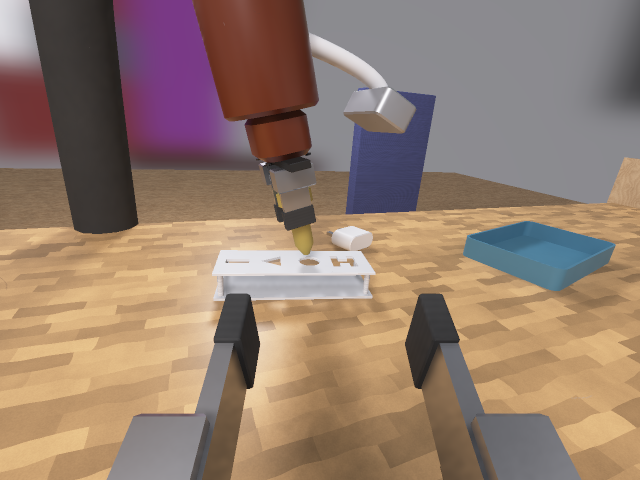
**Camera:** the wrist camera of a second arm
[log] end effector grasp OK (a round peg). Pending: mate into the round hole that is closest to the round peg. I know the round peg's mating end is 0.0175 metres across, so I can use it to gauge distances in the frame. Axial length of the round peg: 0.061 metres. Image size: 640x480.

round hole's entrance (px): (309, 261)
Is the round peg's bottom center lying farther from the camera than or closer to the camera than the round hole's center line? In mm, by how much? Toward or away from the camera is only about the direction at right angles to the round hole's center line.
Hard to tell from this view: somewhere between 0.0 mm and 10.0 mm farther. A closer look or another angle would help.
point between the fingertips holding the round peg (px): (296, 221)
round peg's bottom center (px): (306, 253)
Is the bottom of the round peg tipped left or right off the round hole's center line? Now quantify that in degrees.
right, 14°
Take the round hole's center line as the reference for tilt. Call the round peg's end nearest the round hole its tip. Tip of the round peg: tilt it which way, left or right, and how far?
14° to the left
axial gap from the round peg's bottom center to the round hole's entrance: 6.3 mm
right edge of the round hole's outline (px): (319, 261)
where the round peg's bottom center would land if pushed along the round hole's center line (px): (306, 259)
